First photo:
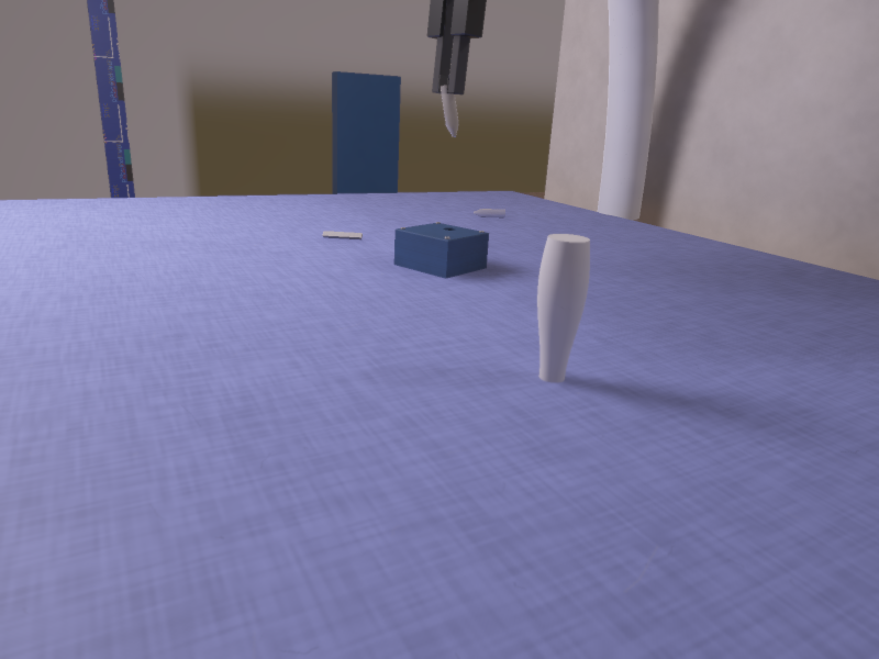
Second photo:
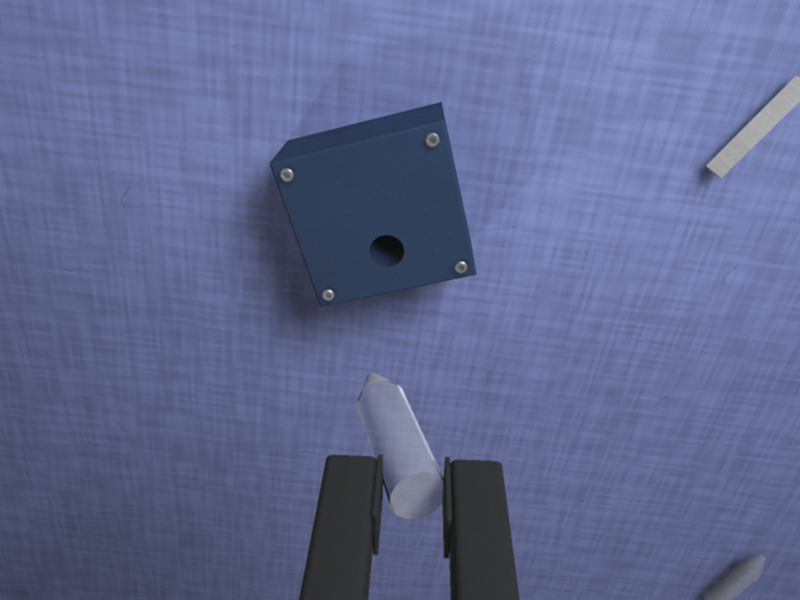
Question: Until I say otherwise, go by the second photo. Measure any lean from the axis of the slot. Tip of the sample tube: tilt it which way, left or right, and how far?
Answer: 16° to the right
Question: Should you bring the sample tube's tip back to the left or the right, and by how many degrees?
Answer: The right, 16°
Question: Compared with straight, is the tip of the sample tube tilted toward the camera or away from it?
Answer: The tip is tilted 5° away from the camera.
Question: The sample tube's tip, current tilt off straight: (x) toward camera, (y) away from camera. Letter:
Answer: y
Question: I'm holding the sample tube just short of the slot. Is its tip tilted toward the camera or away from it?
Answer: Away from the camera.
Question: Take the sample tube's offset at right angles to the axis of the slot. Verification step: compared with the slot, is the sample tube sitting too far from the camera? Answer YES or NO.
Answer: NO
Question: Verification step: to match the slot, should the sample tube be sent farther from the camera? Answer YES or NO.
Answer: YES
